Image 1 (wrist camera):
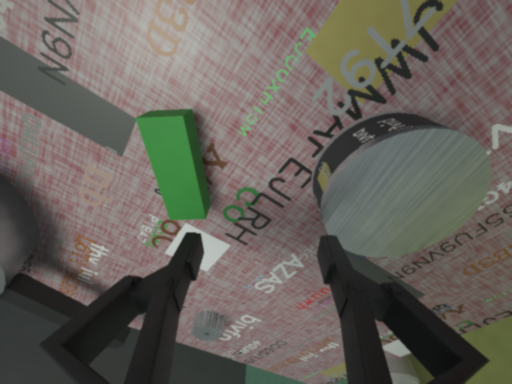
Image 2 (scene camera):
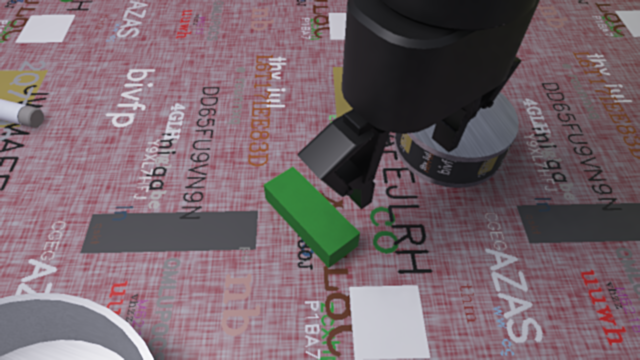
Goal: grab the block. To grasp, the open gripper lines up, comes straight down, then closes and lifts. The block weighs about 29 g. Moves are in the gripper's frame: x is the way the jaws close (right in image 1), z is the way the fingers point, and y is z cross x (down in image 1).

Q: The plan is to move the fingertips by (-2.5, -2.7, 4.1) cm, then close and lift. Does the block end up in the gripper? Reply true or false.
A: false

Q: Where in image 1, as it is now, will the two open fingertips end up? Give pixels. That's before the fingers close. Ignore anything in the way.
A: (175, 166) and (273, 168)
